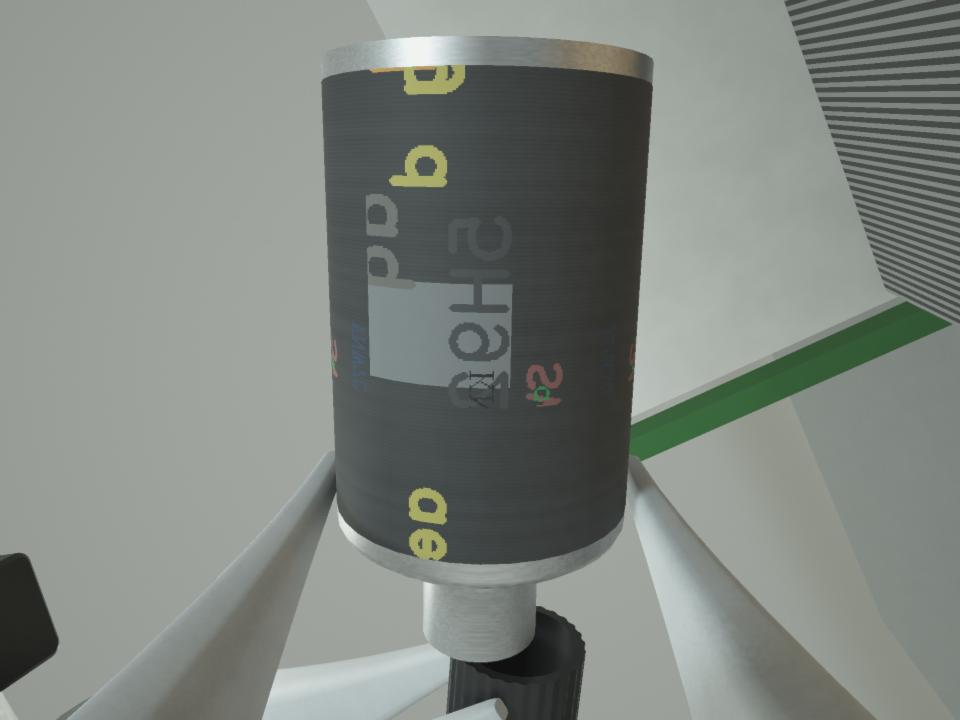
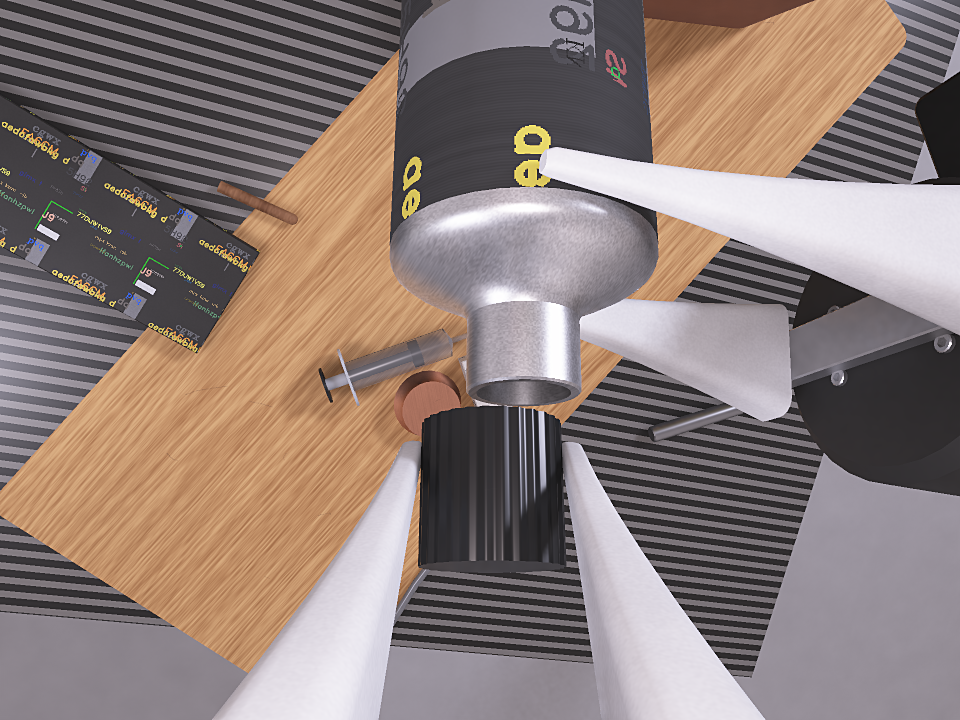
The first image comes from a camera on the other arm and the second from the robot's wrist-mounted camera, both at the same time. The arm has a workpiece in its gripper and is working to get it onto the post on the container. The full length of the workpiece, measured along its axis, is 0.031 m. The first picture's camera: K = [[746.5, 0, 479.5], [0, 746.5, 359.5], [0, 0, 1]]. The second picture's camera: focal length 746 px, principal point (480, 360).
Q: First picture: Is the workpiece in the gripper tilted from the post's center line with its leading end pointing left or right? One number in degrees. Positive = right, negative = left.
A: 3
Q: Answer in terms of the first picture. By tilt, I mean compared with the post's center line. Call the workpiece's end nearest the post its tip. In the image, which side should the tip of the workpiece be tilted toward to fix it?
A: Left
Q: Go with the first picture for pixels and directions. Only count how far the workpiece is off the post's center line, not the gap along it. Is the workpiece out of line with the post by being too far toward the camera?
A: No
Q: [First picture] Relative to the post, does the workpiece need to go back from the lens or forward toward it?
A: Forward toward the lens, 4.4 mm.
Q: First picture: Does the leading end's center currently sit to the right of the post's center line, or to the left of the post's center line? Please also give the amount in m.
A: 0.0090 m right
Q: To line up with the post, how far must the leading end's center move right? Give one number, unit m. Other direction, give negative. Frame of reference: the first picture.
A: -0.0090
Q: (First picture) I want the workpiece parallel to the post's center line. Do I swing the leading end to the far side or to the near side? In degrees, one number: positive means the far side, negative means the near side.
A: 0
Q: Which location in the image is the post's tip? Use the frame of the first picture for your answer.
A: (479, 628)
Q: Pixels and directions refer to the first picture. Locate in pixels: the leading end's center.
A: (518, 639)
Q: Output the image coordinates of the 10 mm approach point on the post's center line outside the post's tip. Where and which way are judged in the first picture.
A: (478, 667)
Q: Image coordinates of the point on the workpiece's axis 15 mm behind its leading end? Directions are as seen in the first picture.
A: (513, 694)
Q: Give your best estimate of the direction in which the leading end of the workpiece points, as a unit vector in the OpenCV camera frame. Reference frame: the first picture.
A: [0.07, -0.96, -0.25]
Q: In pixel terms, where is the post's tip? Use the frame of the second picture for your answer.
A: (523, 393)
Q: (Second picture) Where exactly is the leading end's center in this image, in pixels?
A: (491, 425)
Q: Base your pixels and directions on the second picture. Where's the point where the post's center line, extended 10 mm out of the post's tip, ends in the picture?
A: (523, 439)
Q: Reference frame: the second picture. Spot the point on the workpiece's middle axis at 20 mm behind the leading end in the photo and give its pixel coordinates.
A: (491, 515)
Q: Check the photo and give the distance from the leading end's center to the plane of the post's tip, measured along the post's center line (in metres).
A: 0.0055
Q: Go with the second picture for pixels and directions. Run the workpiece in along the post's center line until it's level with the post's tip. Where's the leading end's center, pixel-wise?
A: (491, 401)
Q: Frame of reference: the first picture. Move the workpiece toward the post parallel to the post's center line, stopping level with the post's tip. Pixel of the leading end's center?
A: (519, 618)
